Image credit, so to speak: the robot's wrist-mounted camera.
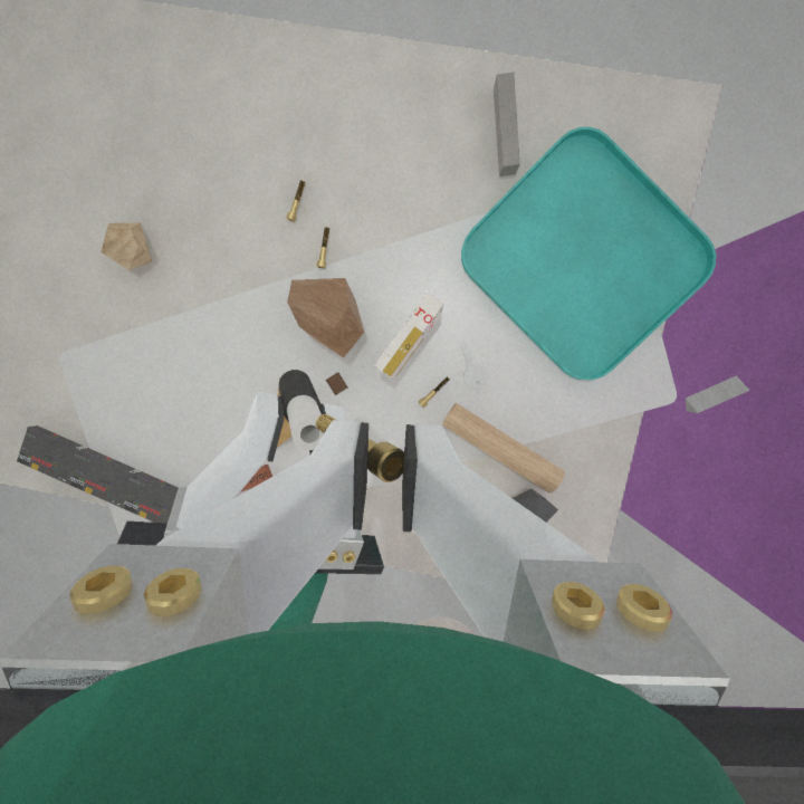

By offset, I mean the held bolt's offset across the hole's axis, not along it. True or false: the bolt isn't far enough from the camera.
True
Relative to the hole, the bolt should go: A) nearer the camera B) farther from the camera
B
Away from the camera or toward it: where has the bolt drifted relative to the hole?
Toward it
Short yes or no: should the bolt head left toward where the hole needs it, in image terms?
Yes
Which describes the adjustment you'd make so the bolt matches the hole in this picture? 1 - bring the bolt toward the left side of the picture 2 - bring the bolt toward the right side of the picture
1
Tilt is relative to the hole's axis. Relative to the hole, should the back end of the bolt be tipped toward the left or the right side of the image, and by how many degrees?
Toward the left side, 18 degrees
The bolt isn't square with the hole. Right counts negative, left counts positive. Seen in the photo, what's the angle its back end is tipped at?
-18°
